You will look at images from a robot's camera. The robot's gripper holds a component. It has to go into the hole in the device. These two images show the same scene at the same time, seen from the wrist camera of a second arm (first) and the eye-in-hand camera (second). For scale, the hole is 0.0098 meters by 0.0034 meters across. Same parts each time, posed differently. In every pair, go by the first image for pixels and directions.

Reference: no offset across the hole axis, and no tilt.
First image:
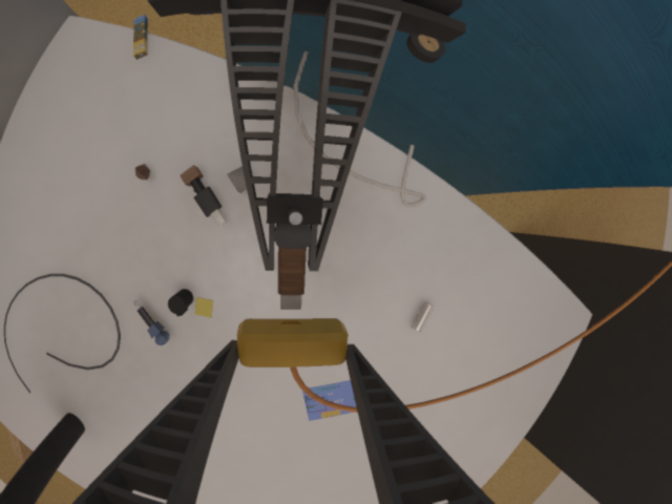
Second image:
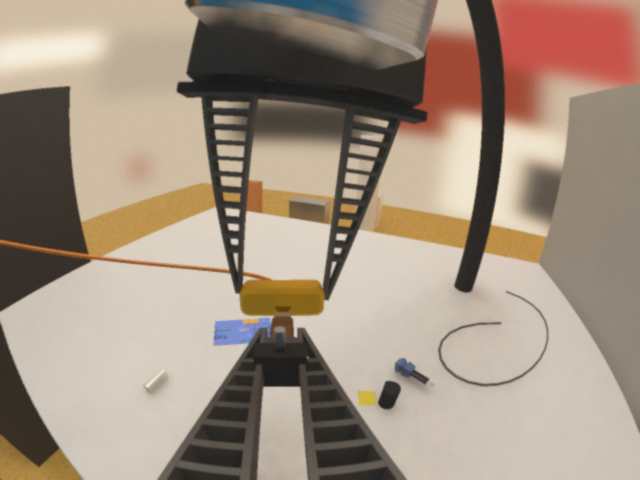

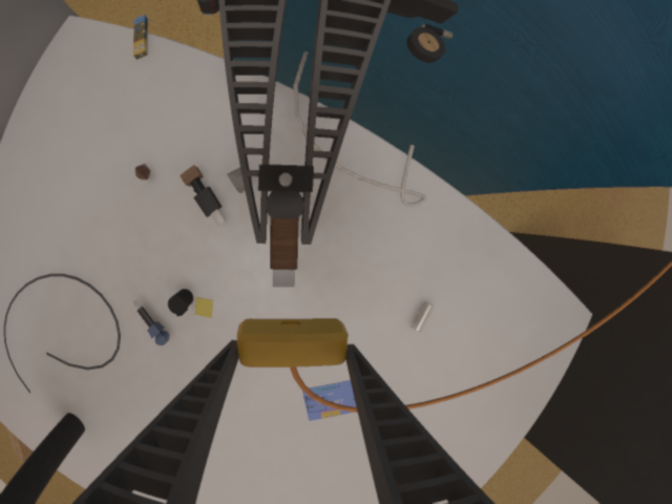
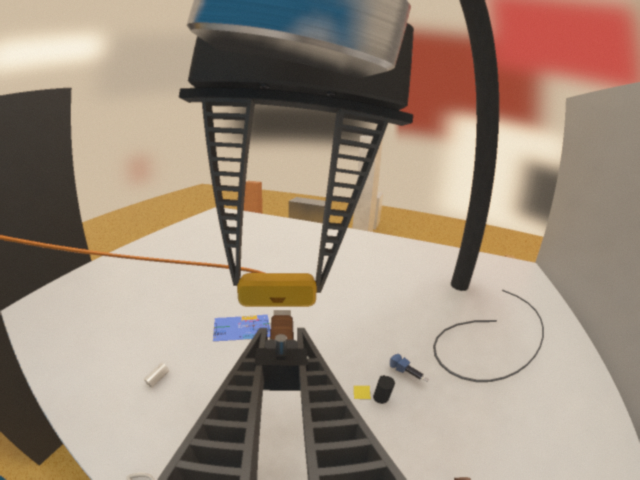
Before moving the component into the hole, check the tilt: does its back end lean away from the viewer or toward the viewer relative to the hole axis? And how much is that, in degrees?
away, 6°

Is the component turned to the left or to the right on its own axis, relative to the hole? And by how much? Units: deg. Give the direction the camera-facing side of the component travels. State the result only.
left, 2°

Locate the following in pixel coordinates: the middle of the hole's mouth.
[290, 322]

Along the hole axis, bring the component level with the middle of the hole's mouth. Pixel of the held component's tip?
[283, 324]

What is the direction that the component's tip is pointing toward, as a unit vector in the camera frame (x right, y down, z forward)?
[-0.05, 0.98, 0.18]

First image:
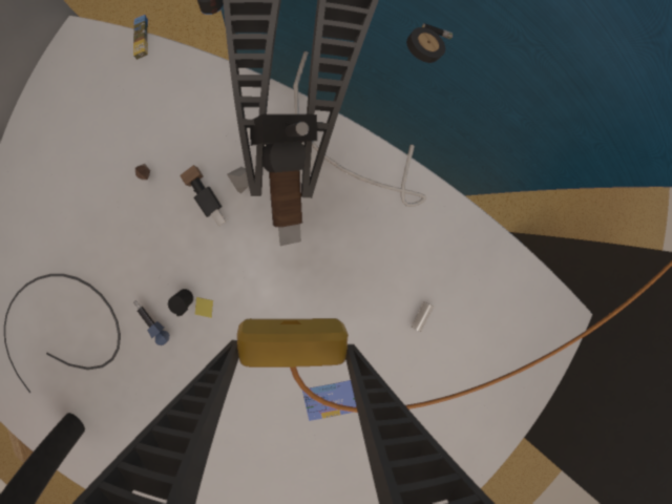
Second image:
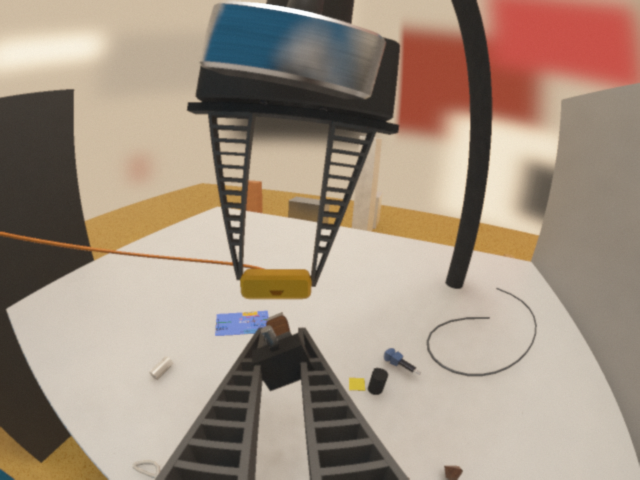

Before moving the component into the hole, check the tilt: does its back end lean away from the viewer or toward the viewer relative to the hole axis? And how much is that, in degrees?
toward, 3°

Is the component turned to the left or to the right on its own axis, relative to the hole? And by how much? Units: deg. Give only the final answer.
right, 21°

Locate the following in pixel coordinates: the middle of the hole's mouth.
[290, 322]

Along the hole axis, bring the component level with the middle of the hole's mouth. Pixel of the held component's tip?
[287, 324]

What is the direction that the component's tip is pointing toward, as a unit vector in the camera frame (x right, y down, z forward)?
[0.02, 0.94, 0.35]
